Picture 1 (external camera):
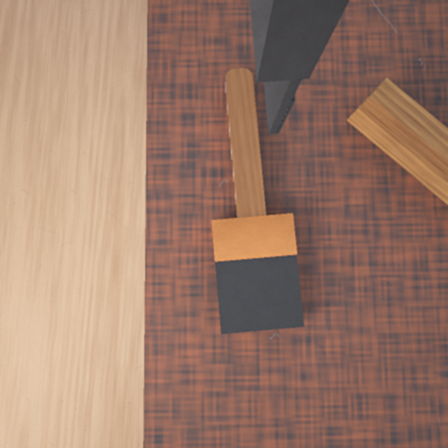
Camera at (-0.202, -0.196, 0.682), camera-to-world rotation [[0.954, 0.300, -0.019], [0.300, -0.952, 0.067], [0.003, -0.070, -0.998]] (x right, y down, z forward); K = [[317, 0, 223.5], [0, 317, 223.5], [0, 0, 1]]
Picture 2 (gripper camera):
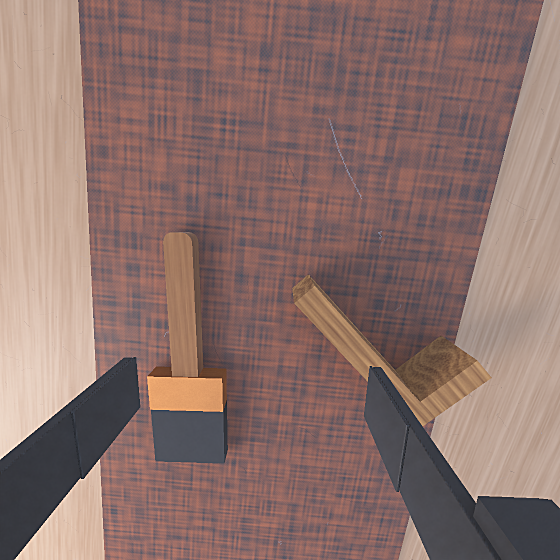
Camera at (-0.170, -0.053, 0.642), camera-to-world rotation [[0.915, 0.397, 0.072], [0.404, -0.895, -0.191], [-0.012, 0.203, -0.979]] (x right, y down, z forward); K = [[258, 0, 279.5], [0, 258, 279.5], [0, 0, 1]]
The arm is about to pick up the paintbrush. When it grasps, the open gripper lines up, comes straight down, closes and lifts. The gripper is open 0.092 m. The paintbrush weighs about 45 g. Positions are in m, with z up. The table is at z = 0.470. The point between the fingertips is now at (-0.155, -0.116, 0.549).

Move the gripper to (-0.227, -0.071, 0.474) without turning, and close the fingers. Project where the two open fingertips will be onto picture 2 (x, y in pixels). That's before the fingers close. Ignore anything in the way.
(117, 213) and (261, 219)

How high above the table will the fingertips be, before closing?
0.004 m

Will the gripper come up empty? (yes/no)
yes
